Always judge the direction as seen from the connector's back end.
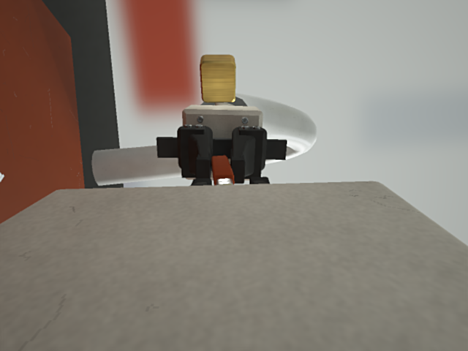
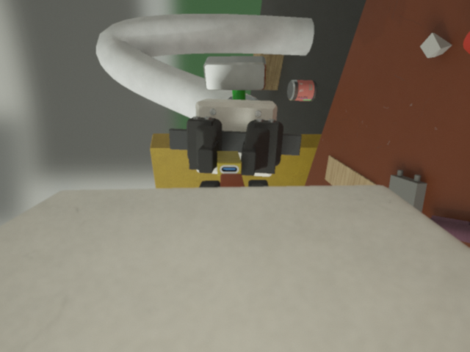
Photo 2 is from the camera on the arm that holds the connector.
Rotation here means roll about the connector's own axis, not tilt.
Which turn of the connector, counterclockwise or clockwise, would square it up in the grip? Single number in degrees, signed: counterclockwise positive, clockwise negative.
4
